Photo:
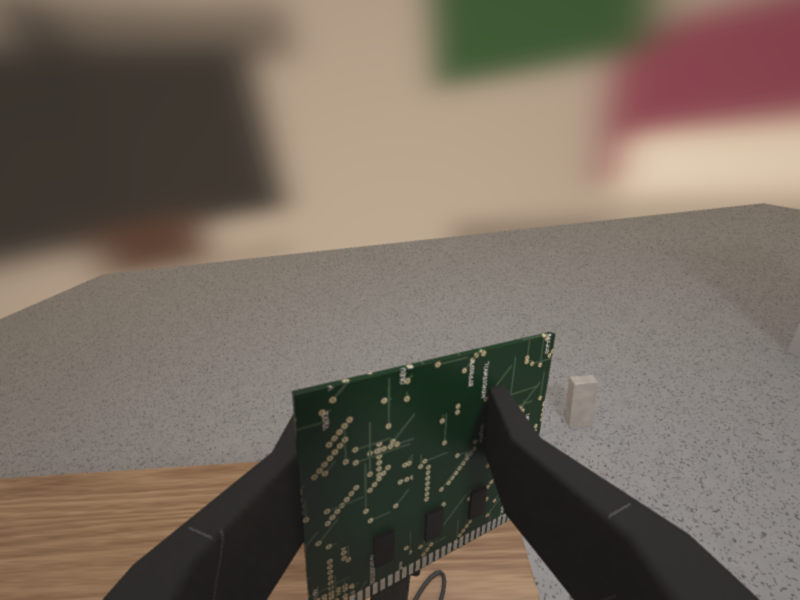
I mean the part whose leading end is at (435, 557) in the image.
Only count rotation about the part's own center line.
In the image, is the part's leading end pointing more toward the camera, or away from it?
away
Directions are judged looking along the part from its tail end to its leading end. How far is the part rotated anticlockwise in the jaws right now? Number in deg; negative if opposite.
27
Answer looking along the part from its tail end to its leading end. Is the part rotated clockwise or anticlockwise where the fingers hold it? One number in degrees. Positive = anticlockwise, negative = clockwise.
27
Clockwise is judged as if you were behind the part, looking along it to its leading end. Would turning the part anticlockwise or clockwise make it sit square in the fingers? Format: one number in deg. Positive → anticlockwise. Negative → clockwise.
-27
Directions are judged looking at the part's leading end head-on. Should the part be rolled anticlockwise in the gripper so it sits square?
yes
